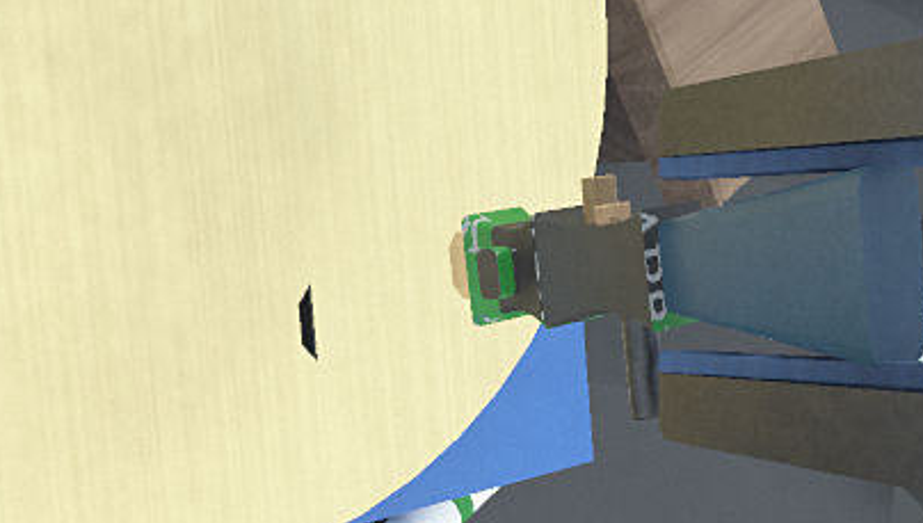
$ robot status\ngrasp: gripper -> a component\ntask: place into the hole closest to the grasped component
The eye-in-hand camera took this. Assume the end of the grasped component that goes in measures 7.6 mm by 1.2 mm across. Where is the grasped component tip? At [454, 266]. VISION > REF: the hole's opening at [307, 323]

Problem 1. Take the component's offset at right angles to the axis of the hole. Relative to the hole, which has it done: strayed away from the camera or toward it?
away
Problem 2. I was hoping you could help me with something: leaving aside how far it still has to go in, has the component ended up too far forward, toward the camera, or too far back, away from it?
back
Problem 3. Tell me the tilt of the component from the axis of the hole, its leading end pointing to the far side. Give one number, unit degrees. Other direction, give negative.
-1
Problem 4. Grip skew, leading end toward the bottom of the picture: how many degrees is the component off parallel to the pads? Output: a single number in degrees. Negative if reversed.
0
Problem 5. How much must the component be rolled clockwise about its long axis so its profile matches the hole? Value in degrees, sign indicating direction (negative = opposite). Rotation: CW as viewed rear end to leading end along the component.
+2
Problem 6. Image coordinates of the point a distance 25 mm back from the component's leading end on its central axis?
[616, 265]
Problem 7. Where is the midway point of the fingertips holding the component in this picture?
[670, 264]
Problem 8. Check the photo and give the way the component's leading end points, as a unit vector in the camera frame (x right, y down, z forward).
[-0.74, 0.00, 0.67]
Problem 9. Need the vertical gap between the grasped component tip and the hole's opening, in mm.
25
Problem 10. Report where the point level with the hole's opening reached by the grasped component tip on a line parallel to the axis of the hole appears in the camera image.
[322, 266]
